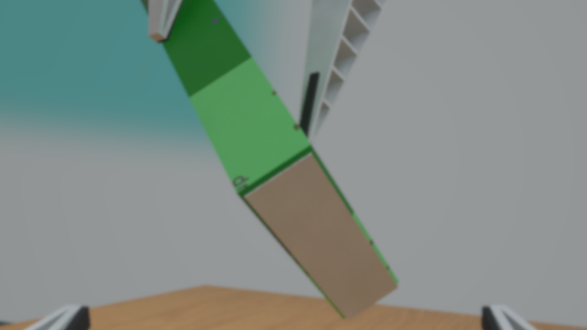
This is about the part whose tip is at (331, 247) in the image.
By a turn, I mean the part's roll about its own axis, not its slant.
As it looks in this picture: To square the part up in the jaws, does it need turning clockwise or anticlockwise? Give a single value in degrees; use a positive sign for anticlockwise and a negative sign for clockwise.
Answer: 12

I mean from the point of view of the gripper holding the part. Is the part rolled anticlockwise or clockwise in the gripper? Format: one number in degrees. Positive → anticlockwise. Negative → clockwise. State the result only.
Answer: 12
